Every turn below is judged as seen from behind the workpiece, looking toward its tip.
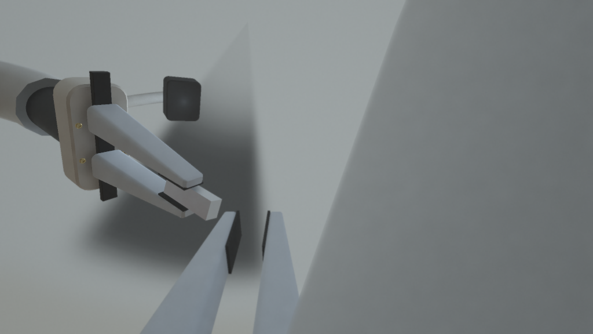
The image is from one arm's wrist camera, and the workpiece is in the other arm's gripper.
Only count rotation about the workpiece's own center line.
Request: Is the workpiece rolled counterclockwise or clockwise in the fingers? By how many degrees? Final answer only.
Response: counterclockwise, 13 degrees
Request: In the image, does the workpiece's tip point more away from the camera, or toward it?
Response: toward
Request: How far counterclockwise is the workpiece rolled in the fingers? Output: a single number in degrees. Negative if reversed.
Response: 13
